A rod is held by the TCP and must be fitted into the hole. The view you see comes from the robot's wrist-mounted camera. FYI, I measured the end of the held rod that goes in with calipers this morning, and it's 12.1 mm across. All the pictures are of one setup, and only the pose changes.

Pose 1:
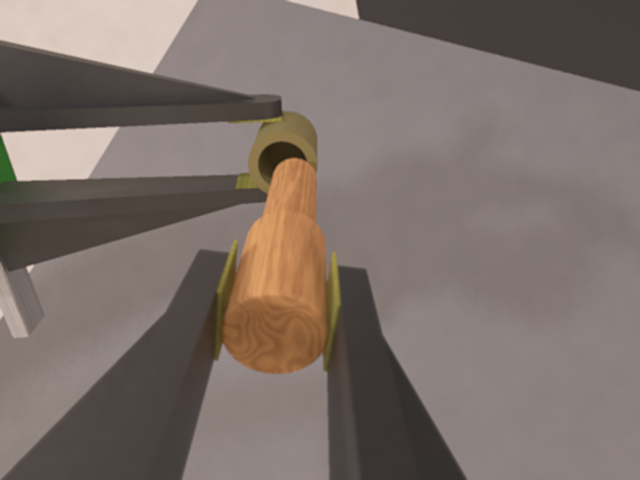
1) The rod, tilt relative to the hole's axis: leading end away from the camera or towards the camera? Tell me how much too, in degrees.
0.7° away
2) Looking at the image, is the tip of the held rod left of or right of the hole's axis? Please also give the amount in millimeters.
3.9 mm right
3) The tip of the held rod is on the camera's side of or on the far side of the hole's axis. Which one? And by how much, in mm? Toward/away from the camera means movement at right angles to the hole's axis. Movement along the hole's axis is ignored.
2.3 mm to the far side
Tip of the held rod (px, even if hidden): [295, 177]
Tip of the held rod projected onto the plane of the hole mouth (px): [295, 175]
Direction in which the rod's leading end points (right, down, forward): [0.00, -0.47, 0.88]
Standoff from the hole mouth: 1.3 mm

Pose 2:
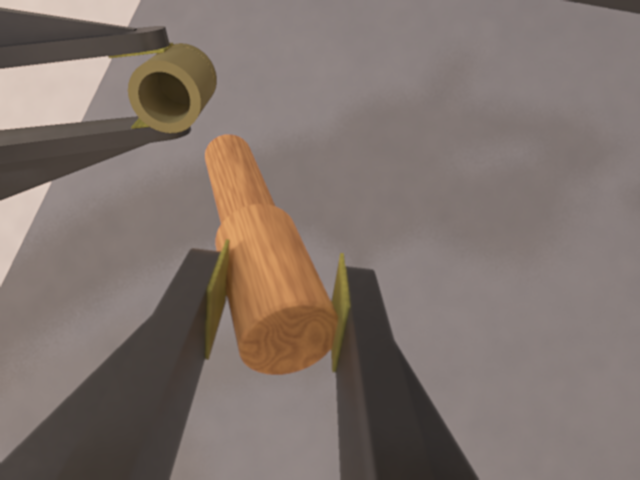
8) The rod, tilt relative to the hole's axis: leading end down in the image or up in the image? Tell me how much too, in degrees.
3.2° up
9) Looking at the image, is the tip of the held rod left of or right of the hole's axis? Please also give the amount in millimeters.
17.5 mm right
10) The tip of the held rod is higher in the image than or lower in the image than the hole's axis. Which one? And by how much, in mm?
11.5 mm lower
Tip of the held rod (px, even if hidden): [227, 153]
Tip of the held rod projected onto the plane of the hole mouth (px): [233, 139]
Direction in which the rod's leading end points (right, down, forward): [-0.30, -0.57, 0.76]
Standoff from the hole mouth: 10.1 mm
